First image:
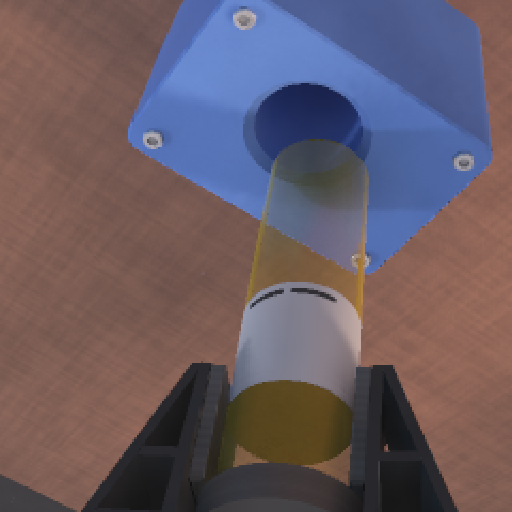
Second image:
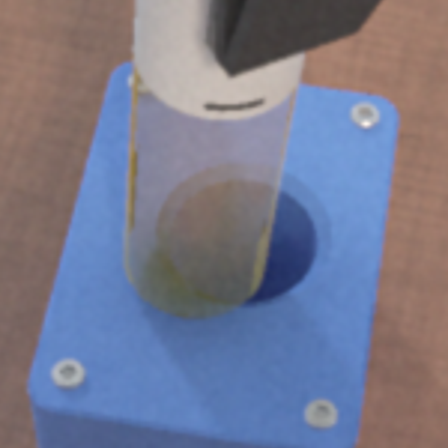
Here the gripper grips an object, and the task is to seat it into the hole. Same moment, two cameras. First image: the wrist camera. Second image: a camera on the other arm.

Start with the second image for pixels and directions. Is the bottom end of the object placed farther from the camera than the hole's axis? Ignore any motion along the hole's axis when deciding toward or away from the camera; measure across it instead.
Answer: no
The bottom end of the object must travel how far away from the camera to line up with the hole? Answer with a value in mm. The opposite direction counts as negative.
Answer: 6.9
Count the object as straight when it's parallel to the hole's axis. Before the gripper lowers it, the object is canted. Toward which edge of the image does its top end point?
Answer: Right
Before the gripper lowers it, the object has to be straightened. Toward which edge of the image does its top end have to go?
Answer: Left
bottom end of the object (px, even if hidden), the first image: [319, 177]
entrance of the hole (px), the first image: [307, 135]
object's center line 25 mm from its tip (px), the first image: [310, 253]
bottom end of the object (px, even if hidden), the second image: [193, 262]
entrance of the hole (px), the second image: [244, 232]
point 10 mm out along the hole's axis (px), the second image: [246, 193]
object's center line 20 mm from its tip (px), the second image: [203, 179]
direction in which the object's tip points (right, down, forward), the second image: [-0.09, 0.56, 0.82]
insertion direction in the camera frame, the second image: [-0.04, 0.55, 0.83]
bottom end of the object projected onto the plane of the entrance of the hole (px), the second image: [193, 268]
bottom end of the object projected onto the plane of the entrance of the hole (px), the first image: [320, 172]
